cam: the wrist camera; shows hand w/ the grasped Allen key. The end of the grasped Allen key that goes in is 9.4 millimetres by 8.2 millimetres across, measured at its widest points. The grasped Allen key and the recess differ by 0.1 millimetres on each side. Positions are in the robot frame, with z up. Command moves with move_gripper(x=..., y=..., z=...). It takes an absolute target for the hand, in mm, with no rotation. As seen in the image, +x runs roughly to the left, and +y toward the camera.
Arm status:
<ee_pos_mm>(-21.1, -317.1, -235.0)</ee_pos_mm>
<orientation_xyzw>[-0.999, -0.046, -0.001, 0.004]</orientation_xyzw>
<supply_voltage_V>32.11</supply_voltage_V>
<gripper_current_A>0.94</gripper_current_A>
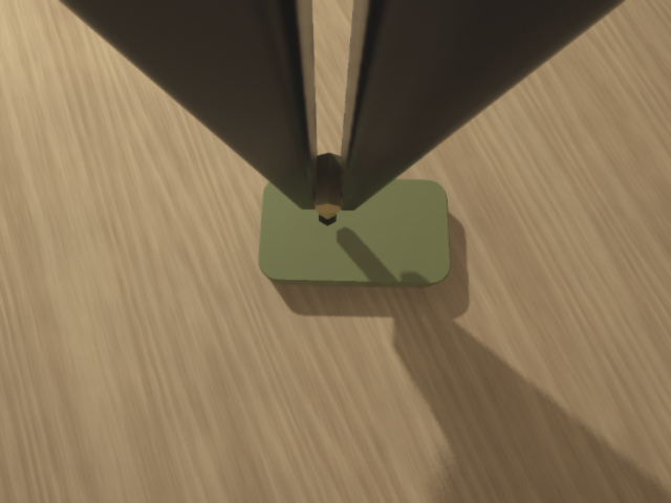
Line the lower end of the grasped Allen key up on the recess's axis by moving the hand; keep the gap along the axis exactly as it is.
move_gripper(x=-21.1, y=-317.0, z=-235.0)

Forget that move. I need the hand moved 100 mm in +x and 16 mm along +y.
move_gripper(x=78.9, y=-301.1, z=-235.0)
